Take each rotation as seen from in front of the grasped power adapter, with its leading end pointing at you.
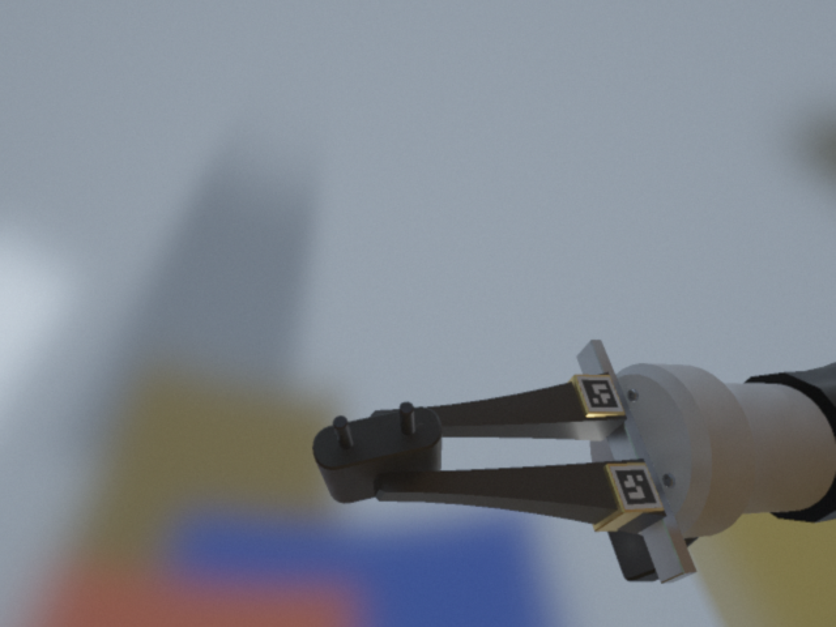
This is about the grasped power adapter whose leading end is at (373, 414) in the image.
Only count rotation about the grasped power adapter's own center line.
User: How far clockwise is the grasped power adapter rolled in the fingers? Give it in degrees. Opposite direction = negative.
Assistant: -4.0
